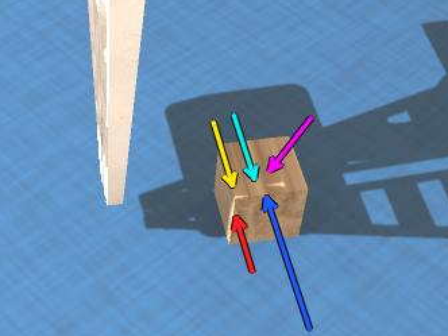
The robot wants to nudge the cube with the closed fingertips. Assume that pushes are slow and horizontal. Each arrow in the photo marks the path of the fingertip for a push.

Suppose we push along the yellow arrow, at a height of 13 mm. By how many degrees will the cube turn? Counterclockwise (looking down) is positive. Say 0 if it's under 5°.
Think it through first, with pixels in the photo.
The push goes from (213, 122) to (232, 185).
In the photo, it goes mostly down.
The center of mass is at (259, 190).
The push's line passes left of the center of mass.
Pushing down, left of the center of mass, turns it counterclockwise.
Answer: 44
